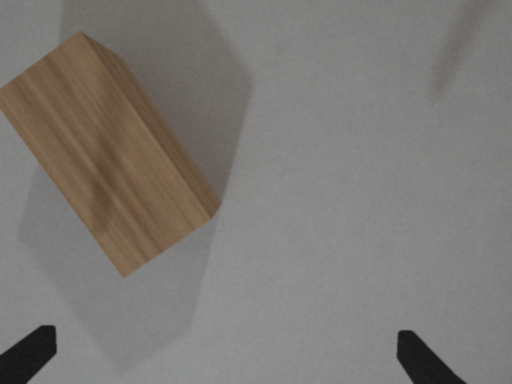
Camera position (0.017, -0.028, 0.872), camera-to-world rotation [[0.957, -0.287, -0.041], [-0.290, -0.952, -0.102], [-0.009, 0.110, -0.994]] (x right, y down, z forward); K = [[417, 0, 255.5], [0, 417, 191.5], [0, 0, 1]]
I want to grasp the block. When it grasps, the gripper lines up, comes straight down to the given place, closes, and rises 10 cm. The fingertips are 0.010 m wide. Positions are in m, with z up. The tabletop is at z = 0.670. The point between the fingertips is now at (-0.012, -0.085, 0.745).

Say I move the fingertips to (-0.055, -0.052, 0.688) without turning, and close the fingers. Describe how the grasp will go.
It slips out as the fingers close.
